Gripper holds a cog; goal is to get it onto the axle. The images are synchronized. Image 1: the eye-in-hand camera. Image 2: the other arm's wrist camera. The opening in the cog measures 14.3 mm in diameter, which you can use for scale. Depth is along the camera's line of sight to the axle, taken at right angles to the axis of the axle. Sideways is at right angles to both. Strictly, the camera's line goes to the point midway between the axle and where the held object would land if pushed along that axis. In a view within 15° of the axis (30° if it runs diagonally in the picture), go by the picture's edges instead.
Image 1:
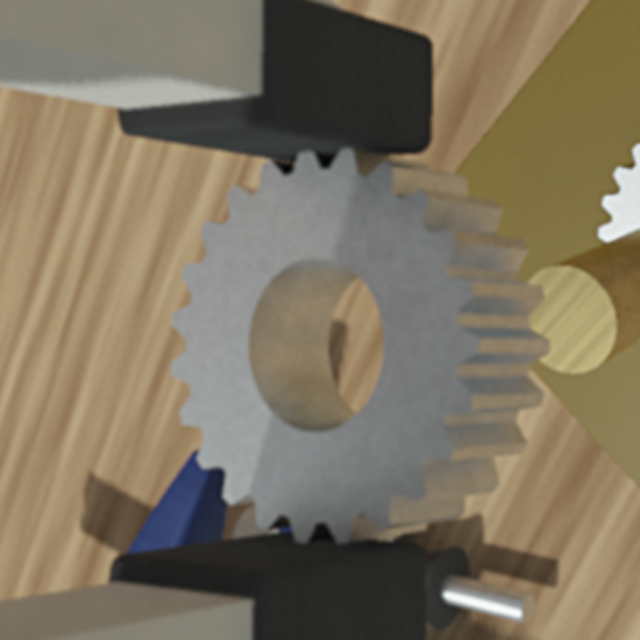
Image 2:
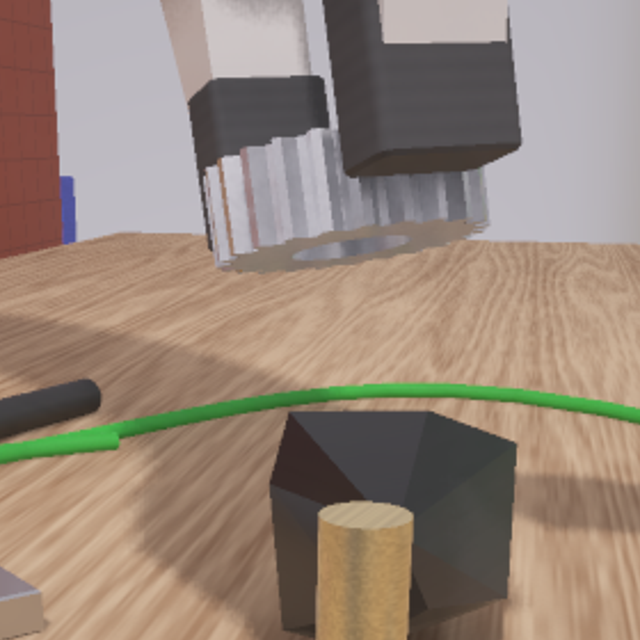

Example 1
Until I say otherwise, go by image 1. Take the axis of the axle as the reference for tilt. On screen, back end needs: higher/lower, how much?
Lower, 15°
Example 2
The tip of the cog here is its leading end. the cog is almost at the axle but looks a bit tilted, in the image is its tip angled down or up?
its tip is angled down.
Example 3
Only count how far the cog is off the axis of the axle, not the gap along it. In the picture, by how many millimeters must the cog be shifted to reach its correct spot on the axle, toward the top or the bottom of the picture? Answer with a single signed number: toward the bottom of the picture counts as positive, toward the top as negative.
+5.0 mm
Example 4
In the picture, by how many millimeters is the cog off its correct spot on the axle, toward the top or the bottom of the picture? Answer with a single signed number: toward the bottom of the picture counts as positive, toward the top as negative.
-5.0 mm
